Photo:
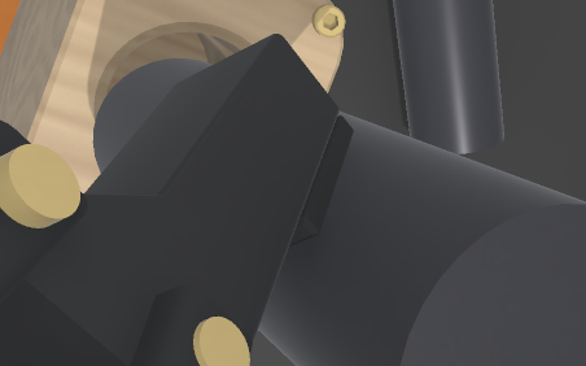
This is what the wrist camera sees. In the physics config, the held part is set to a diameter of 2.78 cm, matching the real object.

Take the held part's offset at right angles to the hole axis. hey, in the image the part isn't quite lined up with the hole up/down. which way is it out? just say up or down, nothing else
down
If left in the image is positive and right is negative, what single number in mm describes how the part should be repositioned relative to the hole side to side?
-4.3 mm
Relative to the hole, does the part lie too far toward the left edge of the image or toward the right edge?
It lies too far toward the left edge.
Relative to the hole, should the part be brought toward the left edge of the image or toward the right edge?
It should be brought toward the right edge.
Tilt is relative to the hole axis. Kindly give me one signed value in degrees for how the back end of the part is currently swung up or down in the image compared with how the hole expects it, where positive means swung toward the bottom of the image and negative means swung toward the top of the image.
-2.0°
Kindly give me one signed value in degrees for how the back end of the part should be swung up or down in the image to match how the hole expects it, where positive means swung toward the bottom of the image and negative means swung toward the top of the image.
+2.0°
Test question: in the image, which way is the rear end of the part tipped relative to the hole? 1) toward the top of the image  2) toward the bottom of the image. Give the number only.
1
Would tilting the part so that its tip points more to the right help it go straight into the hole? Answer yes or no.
yes
